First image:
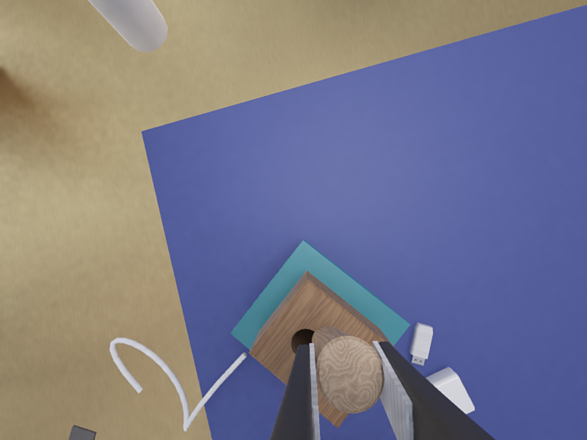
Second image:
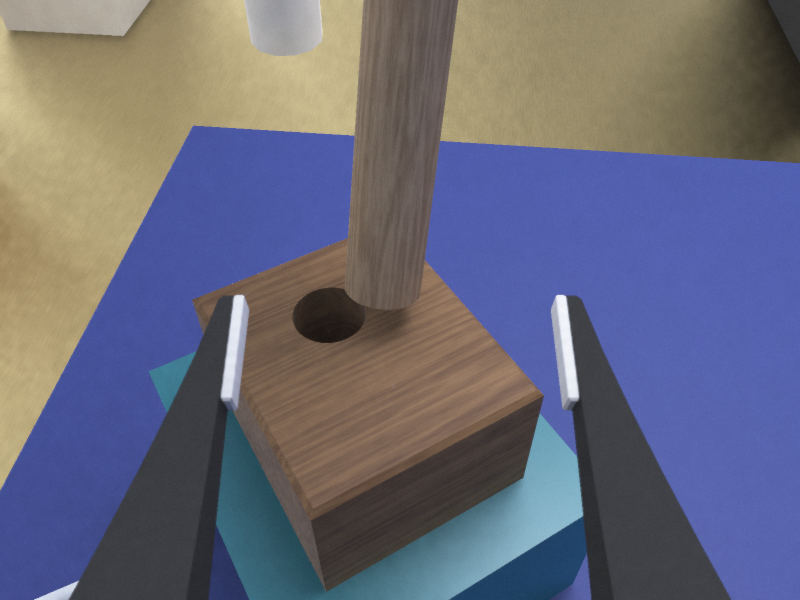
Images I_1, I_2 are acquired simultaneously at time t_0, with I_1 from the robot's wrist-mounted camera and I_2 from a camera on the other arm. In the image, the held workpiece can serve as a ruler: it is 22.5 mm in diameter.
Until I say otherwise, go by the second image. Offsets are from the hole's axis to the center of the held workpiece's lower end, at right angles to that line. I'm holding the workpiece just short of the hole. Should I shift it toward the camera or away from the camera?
I should shift it away from the camera.
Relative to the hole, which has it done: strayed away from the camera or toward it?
toward
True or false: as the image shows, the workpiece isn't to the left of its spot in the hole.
True
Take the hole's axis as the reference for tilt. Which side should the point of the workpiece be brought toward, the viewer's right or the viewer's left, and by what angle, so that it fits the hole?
The viewer's right, 7°
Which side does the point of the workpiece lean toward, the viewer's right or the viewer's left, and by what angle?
The viewer's left, 7°
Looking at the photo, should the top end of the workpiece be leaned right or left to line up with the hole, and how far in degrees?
Left, 7°
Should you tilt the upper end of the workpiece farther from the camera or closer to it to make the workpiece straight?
closer
